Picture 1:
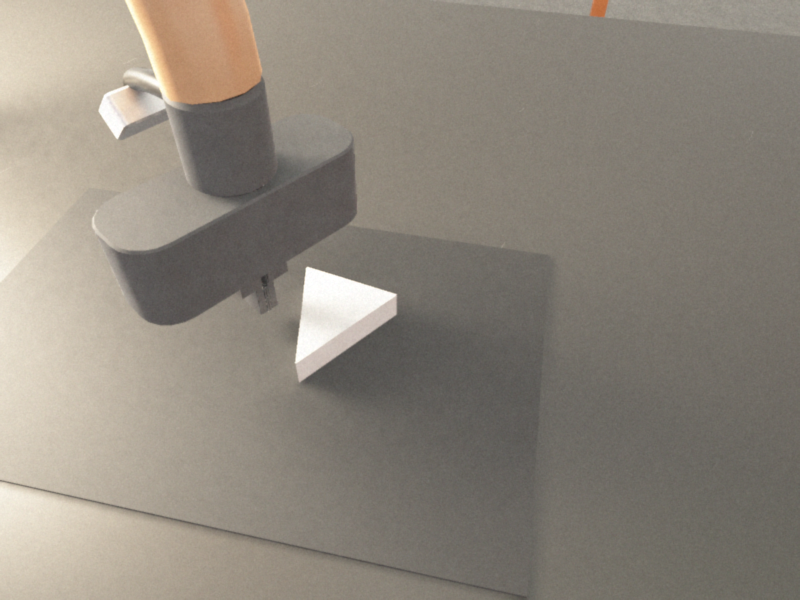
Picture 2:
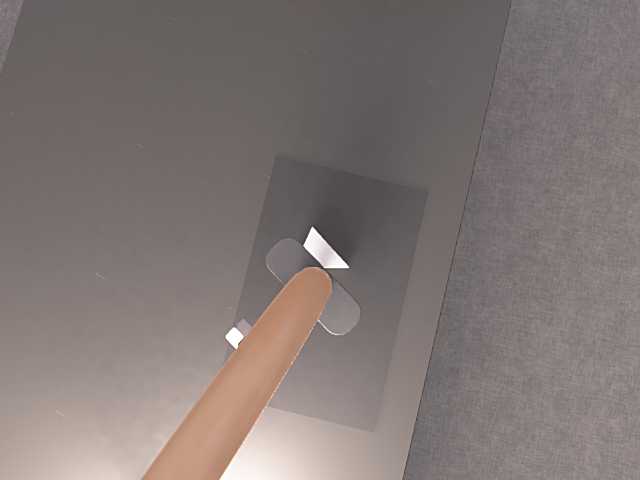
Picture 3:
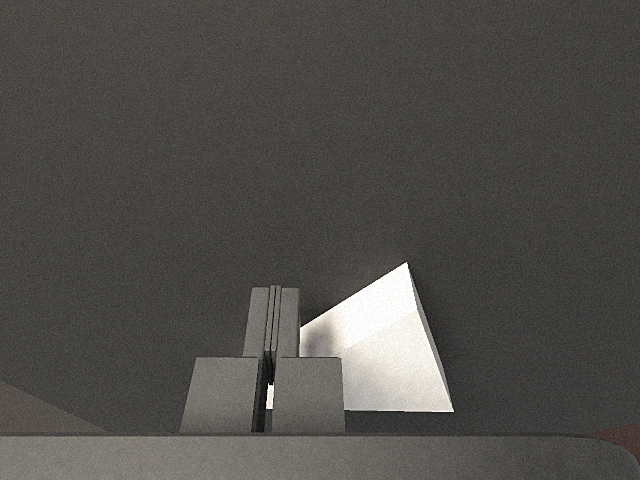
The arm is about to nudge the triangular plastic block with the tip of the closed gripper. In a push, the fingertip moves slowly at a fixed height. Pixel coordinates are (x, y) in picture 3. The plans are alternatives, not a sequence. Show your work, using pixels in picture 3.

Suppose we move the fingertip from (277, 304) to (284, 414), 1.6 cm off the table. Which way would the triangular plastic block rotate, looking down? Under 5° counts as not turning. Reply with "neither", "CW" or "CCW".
Center of mass: (363, 358)
Looking along the push, its line passes 3.1 cm right of the center of mass.
Pushing on the right turns it counterclockwise.
Answer: CCW

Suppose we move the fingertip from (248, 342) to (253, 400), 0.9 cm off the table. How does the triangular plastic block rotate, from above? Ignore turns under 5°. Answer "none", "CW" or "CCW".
Center of mass: (363, 358)
Looking along the push, its line passes 4.3 cm right of the center of mass.
Pushing on the right turns it counterclockwise.
Answer: CCW
